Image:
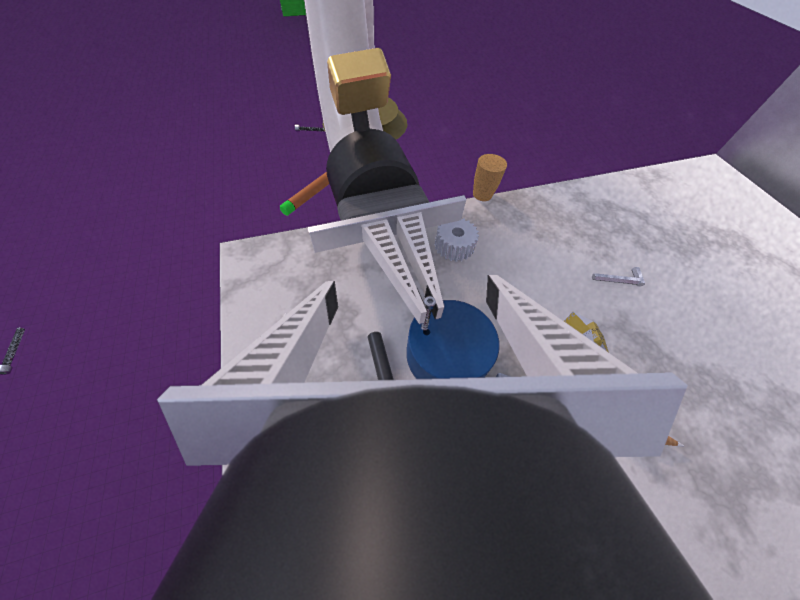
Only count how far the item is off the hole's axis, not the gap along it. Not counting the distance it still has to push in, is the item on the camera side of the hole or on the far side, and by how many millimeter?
On the far side, 2.5 mm.
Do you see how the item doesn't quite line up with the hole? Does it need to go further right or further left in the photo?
It needs to go further right.
